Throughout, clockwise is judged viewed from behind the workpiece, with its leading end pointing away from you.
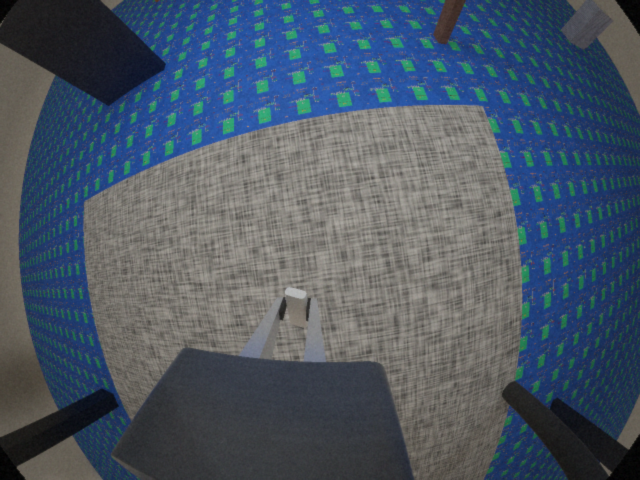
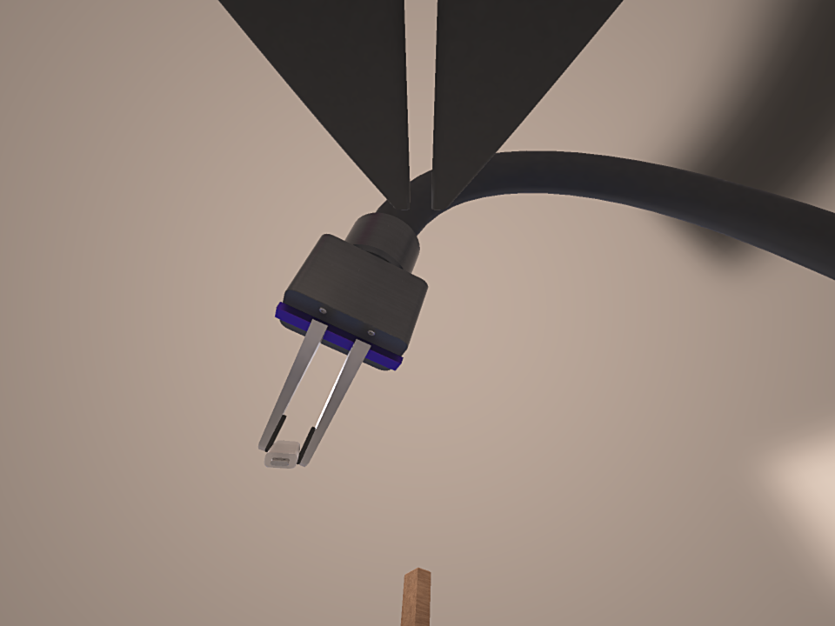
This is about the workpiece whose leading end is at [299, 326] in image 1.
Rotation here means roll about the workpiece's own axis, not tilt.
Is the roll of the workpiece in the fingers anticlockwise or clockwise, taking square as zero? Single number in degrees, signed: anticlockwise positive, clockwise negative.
-17
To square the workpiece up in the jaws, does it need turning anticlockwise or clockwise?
anticlockwise
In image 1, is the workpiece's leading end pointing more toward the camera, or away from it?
away
